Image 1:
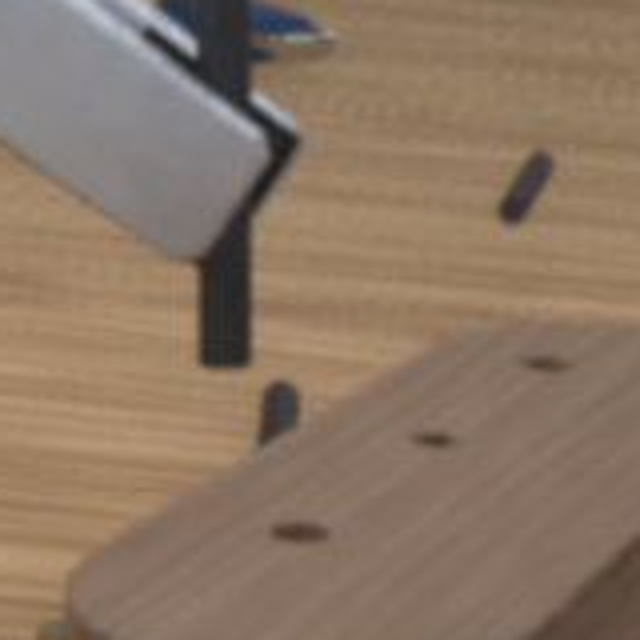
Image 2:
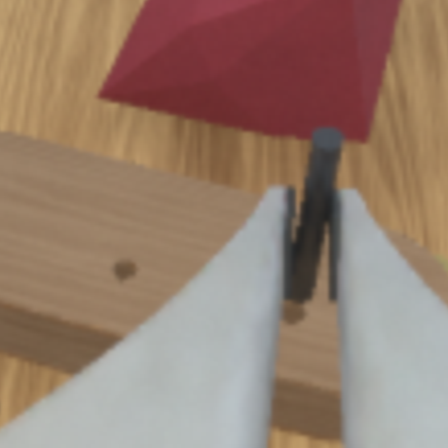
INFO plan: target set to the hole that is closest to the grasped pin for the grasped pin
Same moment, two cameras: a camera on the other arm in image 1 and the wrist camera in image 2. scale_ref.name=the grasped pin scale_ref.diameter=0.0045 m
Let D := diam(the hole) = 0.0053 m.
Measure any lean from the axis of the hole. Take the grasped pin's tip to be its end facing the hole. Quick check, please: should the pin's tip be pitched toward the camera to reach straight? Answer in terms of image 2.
Yes
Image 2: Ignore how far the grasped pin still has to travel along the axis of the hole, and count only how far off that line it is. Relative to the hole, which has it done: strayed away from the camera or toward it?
toward
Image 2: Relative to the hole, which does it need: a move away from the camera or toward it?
away
